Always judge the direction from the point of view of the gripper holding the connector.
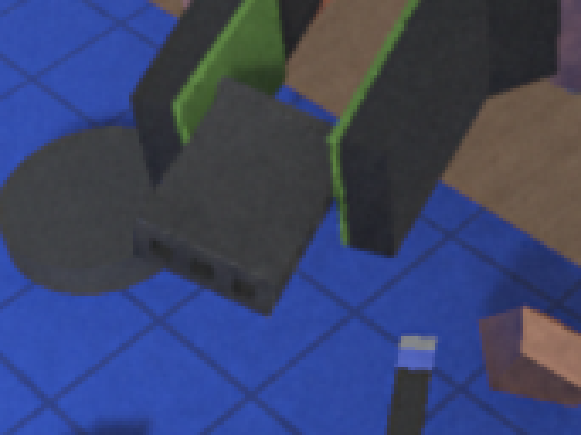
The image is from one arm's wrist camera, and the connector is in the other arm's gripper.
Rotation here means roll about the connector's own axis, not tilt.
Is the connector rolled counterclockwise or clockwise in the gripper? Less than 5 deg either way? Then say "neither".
Counterclockwise
